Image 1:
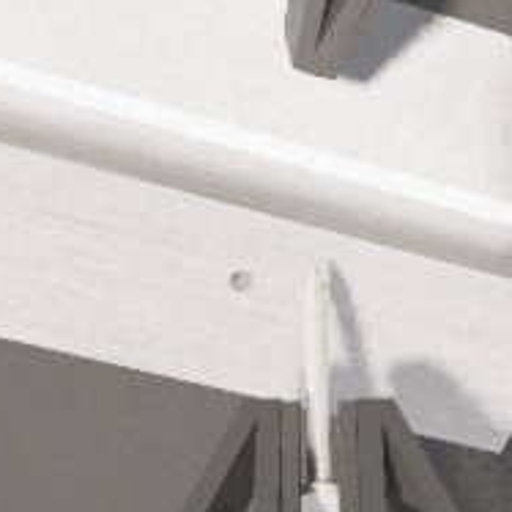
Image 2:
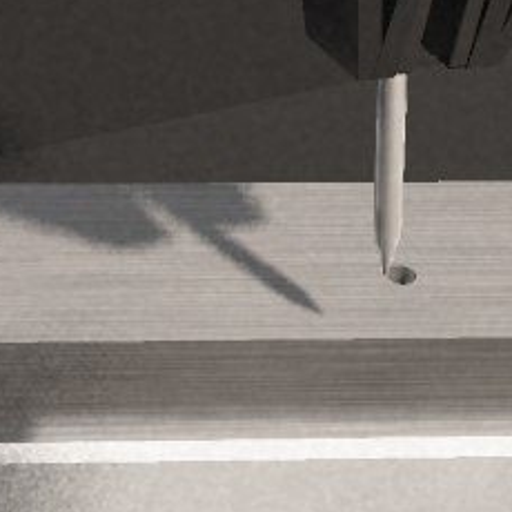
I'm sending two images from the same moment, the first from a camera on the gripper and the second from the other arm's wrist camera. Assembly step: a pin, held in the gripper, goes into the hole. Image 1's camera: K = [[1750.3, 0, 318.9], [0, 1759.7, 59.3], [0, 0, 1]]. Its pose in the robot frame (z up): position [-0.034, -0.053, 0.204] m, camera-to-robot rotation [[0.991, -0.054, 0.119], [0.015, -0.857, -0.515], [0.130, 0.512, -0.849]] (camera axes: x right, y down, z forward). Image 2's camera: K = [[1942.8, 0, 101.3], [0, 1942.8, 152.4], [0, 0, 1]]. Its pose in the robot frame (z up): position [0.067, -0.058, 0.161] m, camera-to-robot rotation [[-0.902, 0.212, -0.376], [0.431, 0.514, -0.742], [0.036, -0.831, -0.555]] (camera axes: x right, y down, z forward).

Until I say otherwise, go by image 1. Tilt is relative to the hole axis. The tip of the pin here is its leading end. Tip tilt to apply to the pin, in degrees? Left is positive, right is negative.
+9°
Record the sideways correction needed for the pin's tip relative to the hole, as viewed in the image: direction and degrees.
Left, 9°
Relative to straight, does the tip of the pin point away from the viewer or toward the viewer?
toward
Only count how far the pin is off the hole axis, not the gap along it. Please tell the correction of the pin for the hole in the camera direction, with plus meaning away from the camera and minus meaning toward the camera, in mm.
+6 mm
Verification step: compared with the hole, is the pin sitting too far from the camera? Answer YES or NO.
NO
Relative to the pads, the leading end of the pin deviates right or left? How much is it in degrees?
Left, 1°
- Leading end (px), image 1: (316, 265)
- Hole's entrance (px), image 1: (242, 281)
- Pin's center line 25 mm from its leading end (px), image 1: (319, 490)
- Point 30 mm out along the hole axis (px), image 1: (272, 482)
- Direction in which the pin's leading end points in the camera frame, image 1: [-0.01, -0.75, 0.66]
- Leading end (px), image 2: (385, 274)
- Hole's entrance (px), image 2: (400, 274)
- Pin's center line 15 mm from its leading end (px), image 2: (391, 99)
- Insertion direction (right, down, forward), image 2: [-0.04, 0.83, 0.56]
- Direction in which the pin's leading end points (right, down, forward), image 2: [0.00, 0.97, 0.26]
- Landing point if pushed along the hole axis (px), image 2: (375, 339)
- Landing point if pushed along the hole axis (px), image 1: (307, 224)
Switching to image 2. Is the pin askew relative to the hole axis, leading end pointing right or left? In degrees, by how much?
Right, 6°
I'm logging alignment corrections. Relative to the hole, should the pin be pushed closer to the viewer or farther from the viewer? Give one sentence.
It should be pushed farther from the viewer.
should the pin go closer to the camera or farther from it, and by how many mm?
farther from the camera, 10 mm
